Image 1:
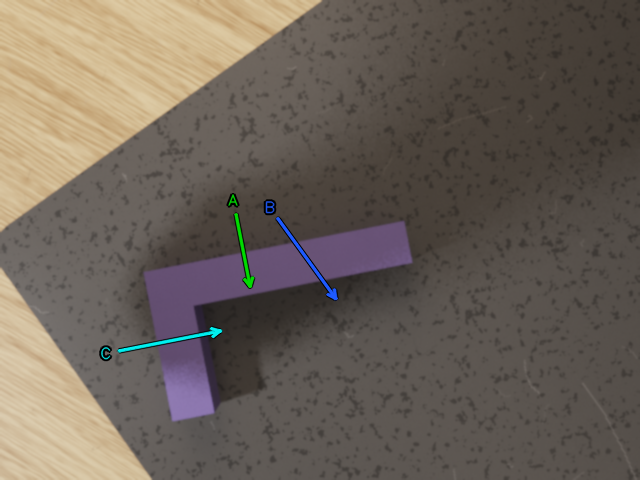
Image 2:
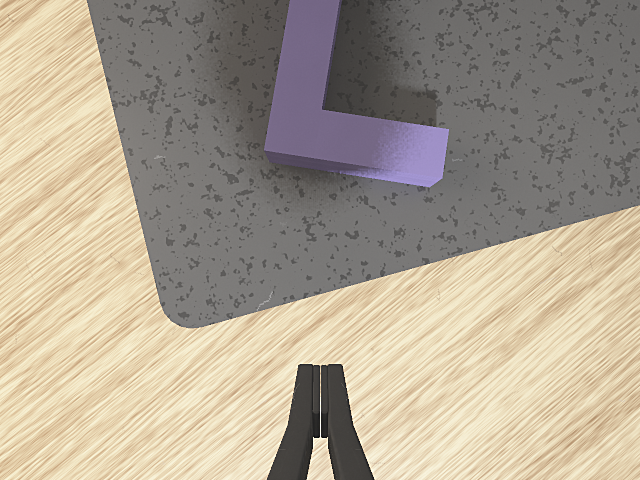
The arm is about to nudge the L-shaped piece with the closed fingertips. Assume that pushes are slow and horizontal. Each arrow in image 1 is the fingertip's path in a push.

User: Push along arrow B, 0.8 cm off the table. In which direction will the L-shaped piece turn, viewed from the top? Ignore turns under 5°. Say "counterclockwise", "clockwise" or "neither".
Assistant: clockwise
